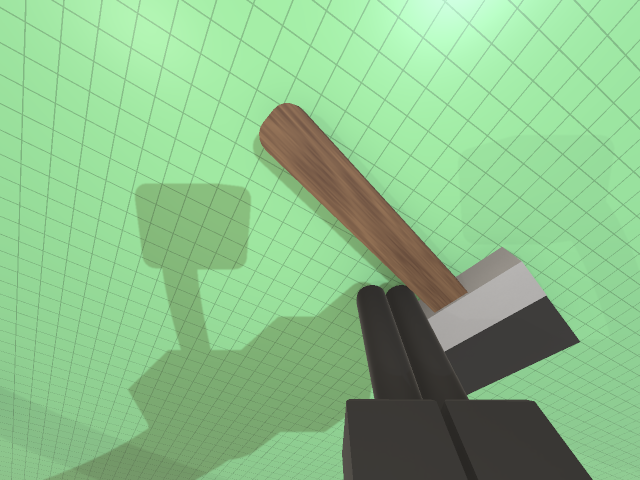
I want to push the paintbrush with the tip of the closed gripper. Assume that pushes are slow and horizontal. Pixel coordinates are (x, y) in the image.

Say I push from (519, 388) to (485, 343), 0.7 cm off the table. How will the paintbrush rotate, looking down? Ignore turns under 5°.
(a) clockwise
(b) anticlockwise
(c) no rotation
c
